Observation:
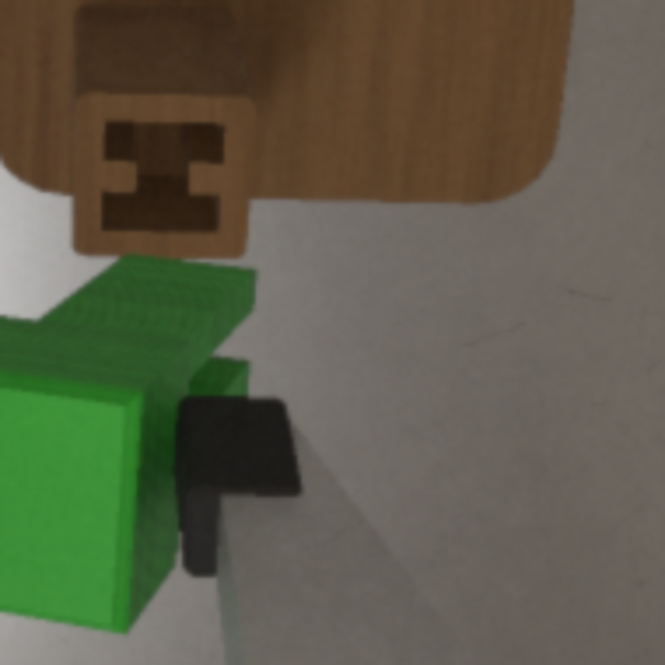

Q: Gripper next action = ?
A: Tilt the held insert's tail end 15° right and 16° to the far side, pivoting on its tip. Move the held insert 1 mm left and 4 mm to the far side. Then push it straight in.
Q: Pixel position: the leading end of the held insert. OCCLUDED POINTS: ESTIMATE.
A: [186, 326]
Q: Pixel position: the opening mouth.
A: [162, 177]
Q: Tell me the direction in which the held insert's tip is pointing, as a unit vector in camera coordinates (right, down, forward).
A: [0.31, -0.14, 0.94]
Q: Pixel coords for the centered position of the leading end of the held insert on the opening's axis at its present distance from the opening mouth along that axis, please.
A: [183, 361]
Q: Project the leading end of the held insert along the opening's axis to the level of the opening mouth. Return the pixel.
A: [165, 147]
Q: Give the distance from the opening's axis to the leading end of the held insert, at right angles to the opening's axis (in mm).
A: 4 mm
